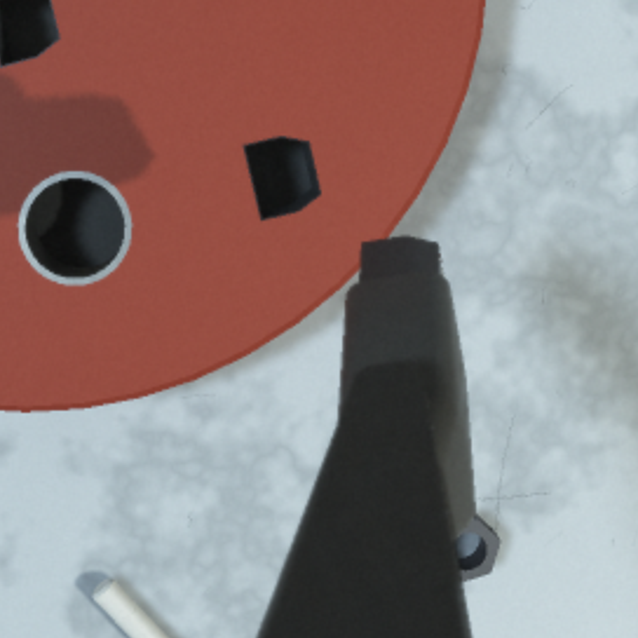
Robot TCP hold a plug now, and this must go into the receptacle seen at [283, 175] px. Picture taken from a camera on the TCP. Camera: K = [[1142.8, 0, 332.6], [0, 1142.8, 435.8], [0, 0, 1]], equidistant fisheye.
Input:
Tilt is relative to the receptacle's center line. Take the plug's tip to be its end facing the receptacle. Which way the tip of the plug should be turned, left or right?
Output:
It should be turned to the left.

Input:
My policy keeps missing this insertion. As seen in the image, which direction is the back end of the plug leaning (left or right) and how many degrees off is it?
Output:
Left, 9 degrees

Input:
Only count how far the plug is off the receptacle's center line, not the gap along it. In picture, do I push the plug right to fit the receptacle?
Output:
No

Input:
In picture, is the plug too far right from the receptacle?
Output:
Yes

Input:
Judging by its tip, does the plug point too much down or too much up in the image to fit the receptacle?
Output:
up

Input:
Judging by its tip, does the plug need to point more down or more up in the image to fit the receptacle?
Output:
down

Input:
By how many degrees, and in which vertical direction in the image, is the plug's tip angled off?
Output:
23° up

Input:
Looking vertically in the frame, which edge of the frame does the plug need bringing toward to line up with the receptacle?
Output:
The top edge

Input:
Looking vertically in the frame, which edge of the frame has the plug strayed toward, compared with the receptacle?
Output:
The bottom edge
